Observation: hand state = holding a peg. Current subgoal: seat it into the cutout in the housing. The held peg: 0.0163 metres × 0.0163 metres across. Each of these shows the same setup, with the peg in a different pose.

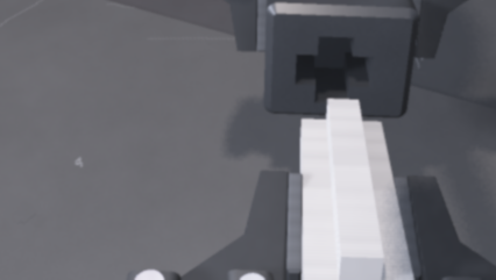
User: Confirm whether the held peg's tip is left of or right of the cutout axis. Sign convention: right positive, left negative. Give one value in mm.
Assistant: 0.0
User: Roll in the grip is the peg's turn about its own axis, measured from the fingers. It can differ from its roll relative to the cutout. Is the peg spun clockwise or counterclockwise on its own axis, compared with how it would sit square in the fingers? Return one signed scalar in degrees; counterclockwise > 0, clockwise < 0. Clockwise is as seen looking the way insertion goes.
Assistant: 0
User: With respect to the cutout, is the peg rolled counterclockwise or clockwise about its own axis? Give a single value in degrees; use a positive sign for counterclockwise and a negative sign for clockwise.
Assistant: 0
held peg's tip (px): (340, 132)
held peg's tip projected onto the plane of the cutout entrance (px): (333, 71)

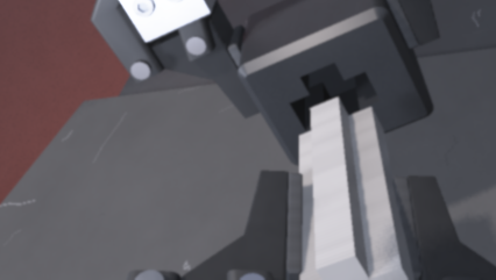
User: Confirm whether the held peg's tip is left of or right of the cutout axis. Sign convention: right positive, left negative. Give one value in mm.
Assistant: 0.6
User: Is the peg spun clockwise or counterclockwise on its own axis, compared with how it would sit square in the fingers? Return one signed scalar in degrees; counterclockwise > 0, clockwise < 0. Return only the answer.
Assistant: 29
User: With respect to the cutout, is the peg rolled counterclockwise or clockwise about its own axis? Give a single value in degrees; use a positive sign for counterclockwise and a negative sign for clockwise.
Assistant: 0
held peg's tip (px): (341, 132)
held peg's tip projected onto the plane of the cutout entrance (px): (337, 101)

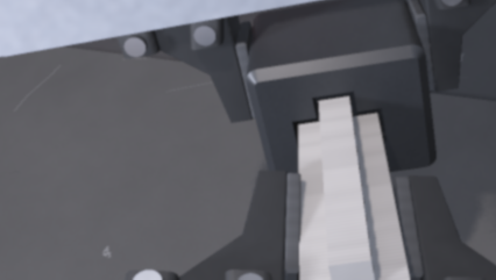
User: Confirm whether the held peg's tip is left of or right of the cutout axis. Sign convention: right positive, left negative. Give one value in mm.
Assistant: 0.0
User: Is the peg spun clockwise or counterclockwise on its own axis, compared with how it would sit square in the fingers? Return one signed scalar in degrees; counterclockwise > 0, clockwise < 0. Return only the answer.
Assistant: 13
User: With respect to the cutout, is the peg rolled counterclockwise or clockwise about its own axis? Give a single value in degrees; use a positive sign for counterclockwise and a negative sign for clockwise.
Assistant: 0
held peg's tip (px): (339, 131)
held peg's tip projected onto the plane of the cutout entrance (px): (339, 130)

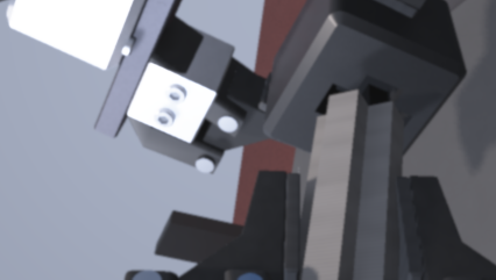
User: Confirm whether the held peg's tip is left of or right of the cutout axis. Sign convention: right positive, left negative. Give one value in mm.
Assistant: -0.7
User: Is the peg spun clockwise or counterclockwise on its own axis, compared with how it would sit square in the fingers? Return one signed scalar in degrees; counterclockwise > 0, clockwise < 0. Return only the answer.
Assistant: 29
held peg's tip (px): (360, 119)
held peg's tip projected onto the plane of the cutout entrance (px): (359, 107)

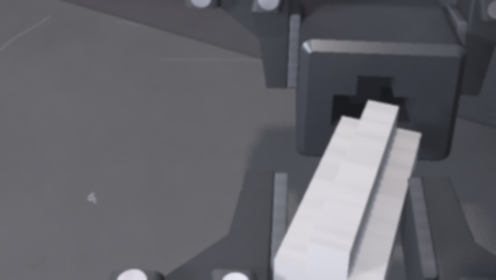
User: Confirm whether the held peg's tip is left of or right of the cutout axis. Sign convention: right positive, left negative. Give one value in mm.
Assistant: 0.3
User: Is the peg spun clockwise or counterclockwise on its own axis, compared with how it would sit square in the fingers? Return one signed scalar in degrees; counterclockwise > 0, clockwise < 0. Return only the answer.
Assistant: 0
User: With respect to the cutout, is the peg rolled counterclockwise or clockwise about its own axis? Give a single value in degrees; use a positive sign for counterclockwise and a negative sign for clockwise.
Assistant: 0
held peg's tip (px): (379, 137)
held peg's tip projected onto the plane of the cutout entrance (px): (373, 105)

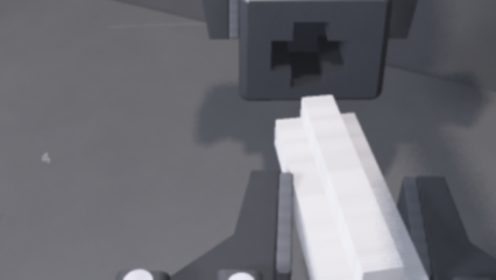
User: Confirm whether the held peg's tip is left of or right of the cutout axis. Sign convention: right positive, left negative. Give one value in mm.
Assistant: -1.8
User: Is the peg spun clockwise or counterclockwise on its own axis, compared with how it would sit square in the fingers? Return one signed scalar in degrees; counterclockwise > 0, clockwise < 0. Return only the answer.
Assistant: 0
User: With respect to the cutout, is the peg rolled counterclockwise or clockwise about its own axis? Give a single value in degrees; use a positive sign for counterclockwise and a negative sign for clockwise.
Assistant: 0
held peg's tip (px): (314, 128)
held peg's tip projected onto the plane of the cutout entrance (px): (302, 60)

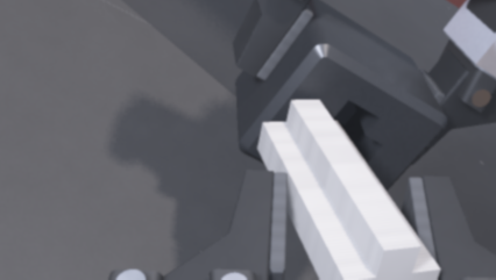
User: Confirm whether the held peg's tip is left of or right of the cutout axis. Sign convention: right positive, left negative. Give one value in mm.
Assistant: -7.8
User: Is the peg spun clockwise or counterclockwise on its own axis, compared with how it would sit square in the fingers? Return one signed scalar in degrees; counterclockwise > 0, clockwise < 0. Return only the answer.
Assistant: -9
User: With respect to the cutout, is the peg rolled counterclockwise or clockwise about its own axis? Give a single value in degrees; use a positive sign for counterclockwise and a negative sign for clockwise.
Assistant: 24
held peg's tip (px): (297, 134)
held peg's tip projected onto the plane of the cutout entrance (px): (296, 128)

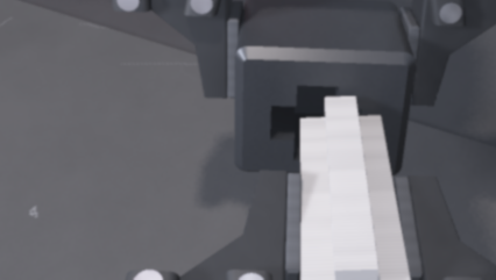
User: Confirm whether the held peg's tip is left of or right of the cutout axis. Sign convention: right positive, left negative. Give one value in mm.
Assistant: 5.1
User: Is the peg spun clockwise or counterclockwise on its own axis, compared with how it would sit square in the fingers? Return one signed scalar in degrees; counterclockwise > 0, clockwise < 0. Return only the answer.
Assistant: 5
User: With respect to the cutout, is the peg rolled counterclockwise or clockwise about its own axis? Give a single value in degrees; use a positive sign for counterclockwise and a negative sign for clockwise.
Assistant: 5
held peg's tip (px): (340, 128)
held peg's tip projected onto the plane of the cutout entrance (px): (340, 126)
